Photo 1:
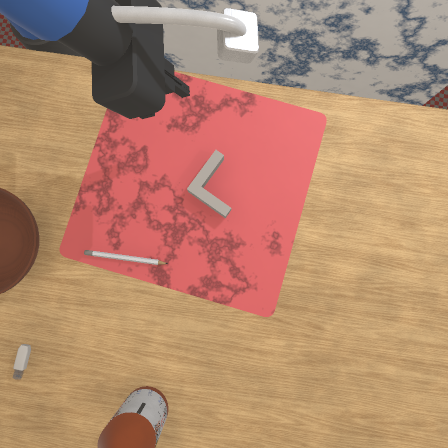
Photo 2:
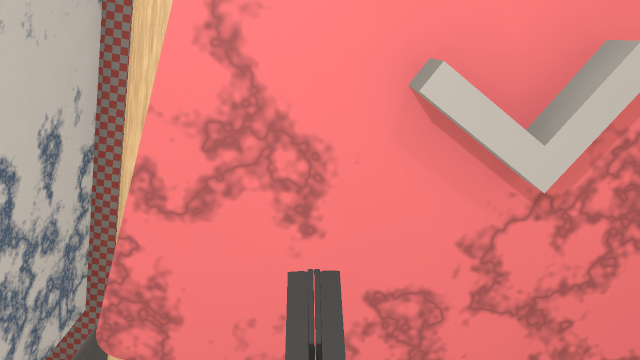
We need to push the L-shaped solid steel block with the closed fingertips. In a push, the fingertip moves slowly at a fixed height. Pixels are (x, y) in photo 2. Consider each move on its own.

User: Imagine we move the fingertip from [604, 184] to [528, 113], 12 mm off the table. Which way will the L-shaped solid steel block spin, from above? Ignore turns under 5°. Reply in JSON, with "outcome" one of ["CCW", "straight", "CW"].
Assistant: {"outcome": "straight"}

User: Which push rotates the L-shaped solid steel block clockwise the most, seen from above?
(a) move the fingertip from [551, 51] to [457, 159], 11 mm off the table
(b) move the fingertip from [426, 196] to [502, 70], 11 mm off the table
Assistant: (b)

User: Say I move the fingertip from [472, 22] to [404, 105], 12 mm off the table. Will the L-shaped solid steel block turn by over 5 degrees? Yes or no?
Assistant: Yes

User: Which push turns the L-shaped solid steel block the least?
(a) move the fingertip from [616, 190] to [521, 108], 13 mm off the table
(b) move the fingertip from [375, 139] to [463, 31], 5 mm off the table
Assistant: (a)

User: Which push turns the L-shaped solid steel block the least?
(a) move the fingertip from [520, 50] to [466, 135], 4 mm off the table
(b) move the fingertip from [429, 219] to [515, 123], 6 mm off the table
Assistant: (b)

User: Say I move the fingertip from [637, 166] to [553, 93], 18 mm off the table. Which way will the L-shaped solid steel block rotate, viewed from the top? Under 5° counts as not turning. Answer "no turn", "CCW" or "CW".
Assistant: CCW
